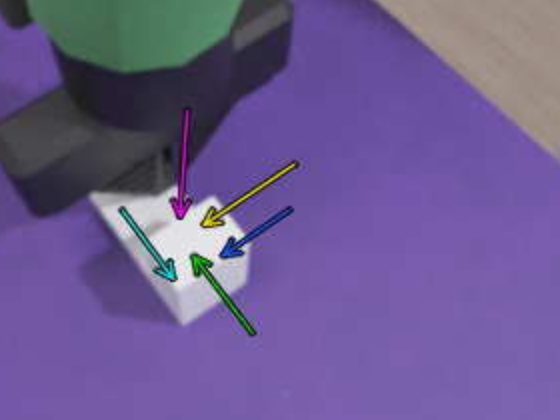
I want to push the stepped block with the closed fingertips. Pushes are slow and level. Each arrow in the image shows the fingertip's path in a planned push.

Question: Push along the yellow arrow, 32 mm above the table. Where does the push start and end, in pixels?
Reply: From (295, 164) to (204, 224)

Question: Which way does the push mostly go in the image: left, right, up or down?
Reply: left

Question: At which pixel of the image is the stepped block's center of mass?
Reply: (182, 248)

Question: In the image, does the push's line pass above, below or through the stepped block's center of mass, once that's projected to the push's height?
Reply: Through it

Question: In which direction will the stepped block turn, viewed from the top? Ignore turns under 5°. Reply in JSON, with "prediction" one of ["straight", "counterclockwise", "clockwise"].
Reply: {"prediction": "straight"}
